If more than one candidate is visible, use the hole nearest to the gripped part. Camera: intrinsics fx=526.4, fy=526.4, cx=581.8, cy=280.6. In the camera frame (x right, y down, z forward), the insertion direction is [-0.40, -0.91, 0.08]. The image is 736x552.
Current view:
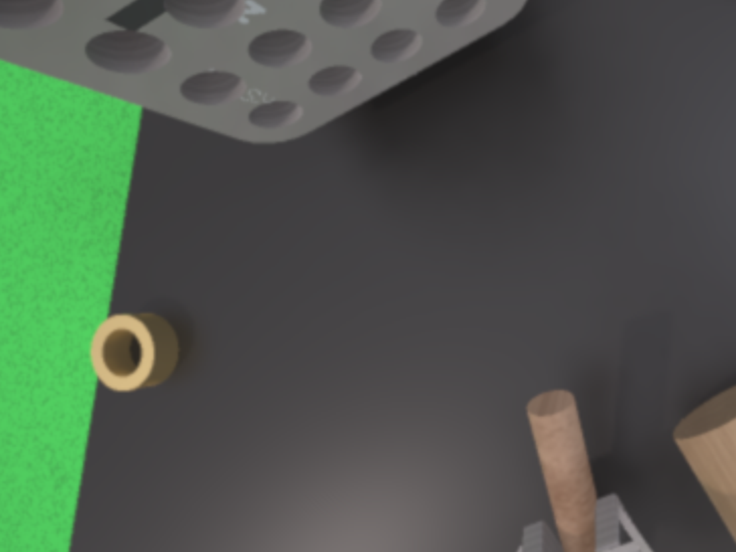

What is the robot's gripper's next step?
Swing the gripped part's back end 8° right and 23° towards the camera, pivoting on its tip. Move the gripped part 0.0006 m left and 0.0035 m towards the camera. Then guide it straight in.
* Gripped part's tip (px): (550, 402)
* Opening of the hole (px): (396, 46)
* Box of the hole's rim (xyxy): [370, 29, 421, 62]
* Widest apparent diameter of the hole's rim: 52 px
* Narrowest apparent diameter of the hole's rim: 32 px
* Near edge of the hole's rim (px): (390, 30)
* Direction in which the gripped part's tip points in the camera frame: [-0.19, -0.94, -0.28]
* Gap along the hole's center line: 0.0922 m
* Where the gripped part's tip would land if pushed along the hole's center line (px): (402, 53)
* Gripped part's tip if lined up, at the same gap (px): (548, 405)
